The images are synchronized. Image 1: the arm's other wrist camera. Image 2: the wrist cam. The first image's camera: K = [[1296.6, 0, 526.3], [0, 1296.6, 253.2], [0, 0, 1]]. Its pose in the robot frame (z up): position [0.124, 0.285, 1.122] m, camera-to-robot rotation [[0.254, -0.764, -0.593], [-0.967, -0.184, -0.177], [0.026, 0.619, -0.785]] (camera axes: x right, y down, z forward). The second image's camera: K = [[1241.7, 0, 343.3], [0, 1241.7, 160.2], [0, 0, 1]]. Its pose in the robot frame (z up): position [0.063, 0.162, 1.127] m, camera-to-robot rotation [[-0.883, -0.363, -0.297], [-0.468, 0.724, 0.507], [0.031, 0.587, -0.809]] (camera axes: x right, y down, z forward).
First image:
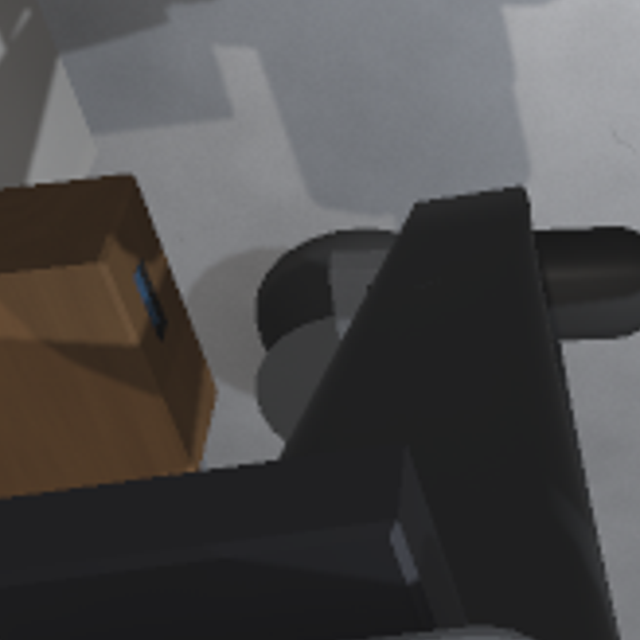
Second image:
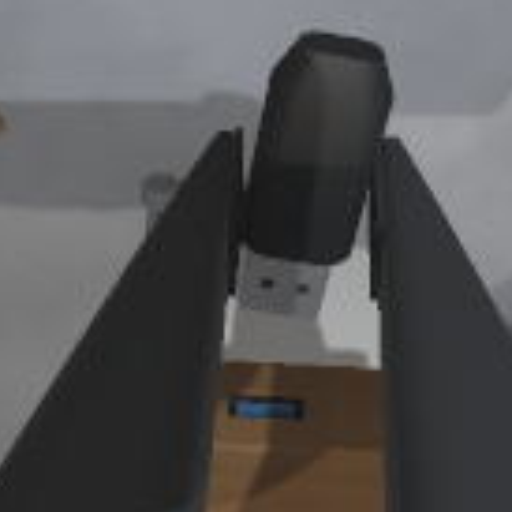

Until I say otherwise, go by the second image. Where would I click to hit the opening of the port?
(266, 407)
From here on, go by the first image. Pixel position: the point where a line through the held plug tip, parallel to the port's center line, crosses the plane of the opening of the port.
(146, 318)
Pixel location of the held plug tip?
(334, 296)
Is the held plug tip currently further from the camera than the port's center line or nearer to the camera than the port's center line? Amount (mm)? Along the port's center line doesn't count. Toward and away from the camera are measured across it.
Nearer, 3 mm
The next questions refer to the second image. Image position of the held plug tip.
(278, 305)
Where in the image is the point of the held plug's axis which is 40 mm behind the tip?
(333, 81)
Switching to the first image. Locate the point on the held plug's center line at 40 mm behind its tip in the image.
(627, 282)
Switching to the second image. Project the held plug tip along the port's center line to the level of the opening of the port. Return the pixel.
(266, 423)
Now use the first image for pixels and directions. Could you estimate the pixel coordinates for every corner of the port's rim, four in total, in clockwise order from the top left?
(141, 254), (168, 322), (161, 345), (133, 277)
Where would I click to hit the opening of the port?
(151, 300)
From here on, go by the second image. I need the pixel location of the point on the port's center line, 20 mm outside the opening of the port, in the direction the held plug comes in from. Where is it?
(274, 319)
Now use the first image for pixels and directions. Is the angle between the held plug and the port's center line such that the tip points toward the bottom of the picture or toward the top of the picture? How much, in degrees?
Up, 4°
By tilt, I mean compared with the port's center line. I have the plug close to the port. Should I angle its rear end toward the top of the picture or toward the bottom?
Top
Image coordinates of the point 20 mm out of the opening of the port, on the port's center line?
(292, 284)
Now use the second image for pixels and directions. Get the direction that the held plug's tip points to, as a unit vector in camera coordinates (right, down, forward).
[-0.21, 0.81, 0.54]
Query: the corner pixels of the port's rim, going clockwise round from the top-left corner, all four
(229, 394), (303, 398), (303, 420), (228, 416)
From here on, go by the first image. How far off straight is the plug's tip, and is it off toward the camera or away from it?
6°, toward the camera
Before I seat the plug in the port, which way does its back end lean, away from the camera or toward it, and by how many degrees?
Away from the camera, by 6 degrees.
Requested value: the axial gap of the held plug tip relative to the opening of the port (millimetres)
26 mm
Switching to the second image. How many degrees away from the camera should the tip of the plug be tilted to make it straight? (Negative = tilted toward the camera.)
2°
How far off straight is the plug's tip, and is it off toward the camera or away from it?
2°, toward the camera
